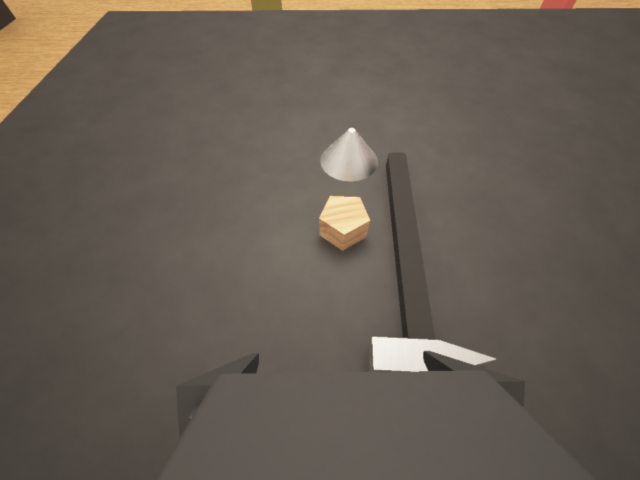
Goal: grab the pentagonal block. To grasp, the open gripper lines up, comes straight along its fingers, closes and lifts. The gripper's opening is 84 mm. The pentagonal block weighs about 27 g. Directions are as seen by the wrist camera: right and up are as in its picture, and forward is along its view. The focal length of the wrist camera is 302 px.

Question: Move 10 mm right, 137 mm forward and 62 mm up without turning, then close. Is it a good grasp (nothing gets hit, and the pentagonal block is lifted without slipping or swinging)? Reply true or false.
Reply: false

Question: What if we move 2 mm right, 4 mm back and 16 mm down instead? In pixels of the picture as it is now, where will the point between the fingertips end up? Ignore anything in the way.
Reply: (344, 392)

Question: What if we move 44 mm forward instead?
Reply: (336, 330)
